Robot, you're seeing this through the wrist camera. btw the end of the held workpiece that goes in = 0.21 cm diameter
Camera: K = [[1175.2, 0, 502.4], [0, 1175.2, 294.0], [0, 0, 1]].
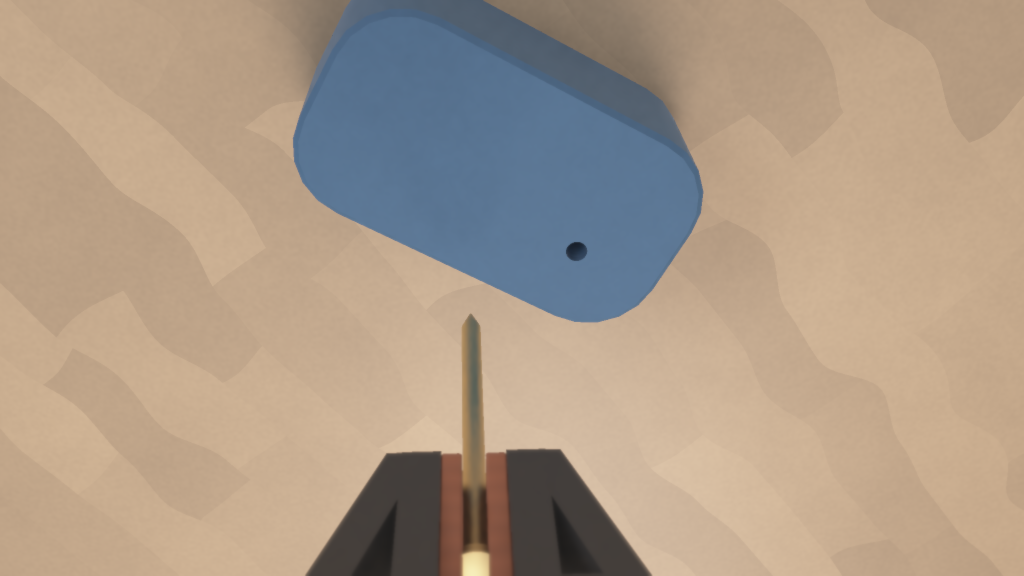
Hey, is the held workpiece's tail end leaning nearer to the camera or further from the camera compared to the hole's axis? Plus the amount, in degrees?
0°

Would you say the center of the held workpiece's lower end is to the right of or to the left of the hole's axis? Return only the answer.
left

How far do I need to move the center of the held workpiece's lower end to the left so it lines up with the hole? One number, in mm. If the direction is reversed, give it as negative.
-12.7

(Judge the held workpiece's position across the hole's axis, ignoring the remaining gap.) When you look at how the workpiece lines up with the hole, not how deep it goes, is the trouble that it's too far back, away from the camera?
Yes

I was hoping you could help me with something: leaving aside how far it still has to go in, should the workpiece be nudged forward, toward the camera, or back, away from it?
forward

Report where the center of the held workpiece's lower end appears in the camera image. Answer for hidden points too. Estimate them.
(470, 314)

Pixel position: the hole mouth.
(576, 251)

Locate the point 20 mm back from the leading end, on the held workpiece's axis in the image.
(472, 415)

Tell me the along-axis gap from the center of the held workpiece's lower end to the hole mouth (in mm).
7.0 mm

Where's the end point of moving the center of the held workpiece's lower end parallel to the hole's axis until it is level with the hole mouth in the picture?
(470, 285)
